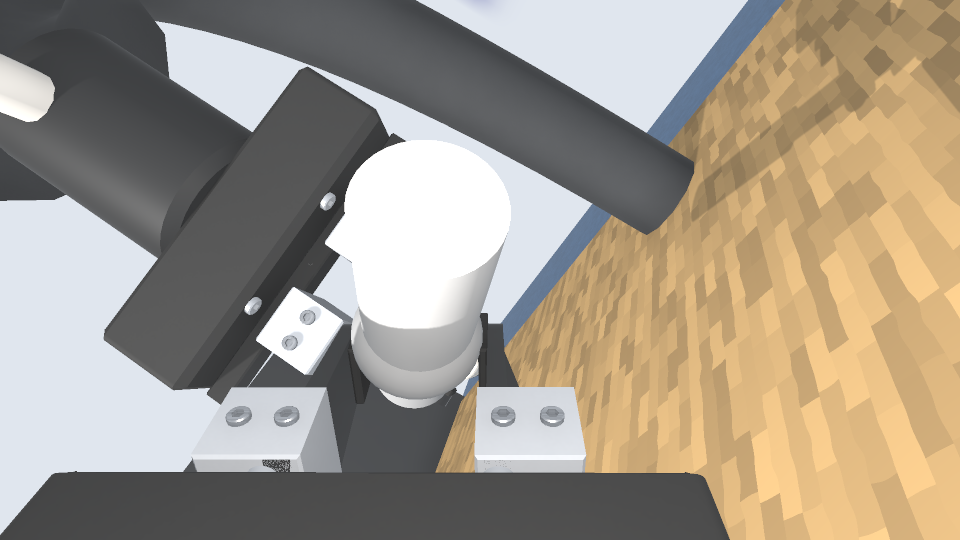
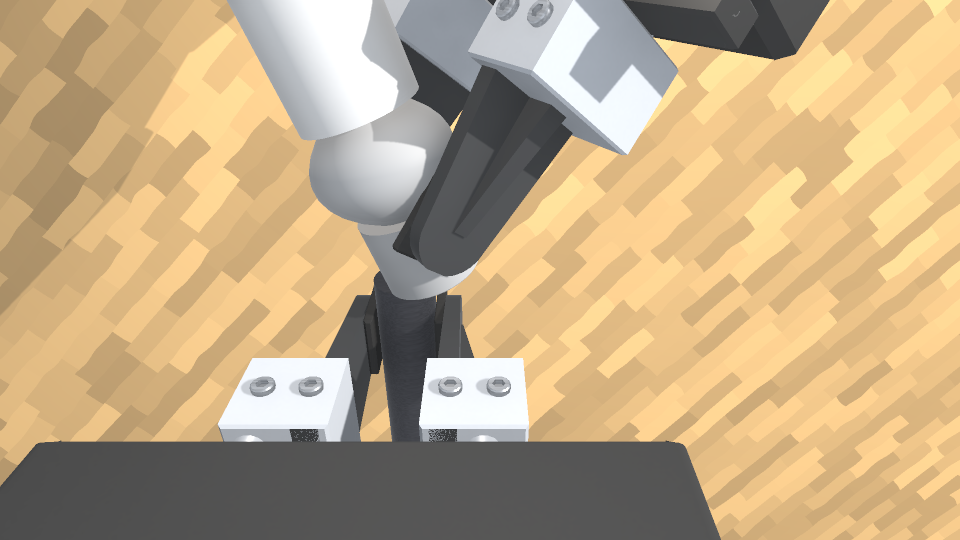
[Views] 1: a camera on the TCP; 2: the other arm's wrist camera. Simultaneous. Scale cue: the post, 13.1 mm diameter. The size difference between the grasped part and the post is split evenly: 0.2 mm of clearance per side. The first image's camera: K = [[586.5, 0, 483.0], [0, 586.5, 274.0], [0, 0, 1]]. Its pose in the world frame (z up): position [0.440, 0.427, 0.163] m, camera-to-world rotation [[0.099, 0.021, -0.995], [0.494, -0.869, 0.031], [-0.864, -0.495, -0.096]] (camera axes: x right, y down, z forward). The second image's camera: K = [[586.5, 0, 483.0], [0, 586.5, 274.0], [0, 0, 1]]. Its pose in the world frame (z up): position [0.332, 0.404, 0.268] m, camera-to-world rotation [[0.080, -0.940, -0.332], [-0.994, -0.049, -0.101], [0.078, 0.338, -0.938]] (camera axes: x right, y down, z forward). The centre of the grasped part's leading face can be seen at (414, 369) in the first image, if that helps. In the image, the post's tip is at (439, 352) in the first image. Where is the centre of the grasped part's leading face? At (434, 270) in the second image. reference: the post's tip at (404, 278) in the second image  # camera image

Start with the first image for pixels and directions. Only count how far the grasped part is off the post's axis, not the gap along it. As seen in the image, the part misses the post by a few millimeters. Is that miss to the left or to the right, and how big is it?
To the left, 5.8 mm
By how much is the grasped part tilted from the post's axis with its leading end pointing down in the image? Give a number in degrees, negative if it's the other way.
17
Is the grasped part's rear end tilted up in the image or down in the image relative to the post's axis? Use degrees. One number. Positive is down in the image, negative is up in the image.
-17
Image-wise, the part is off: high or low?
Low
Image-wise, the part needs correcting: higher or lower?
Higher
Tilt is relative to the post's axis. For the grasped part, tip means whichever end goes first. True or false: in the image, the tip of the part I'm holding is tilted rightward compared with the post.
False
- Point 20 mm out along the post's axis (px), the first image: (430, 350)
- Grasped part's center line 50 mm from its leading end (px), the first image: (422, 286)
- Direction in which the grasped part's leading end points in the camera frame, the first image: [-0.13, 0.44, 0.89]
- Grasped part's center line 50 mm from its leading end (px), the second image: (321, 29)
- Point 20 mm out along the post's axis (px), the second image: (397, 191)
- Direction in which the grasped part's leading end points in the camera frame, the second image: [0.33, 0.79, 0.51]
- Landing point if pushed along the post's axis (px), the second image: (435, 284)
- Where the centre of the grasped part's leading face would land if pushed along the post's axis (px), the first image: (416, 369)
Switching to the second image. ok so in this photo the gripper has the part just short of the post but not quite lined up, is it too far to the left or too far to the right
too far to the right
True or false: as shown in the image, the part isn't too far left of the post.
True
